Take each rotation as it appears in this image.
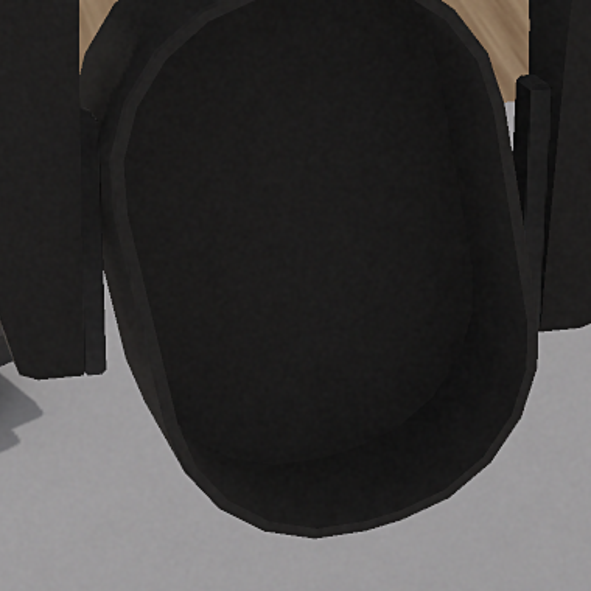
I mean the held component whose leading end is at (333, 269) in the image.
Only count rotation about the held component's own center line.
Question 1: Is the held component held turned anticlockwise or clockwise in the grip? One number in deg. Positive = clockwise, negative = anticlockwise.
-12

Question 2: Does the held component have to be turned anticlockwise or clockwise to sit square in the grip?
clockwise
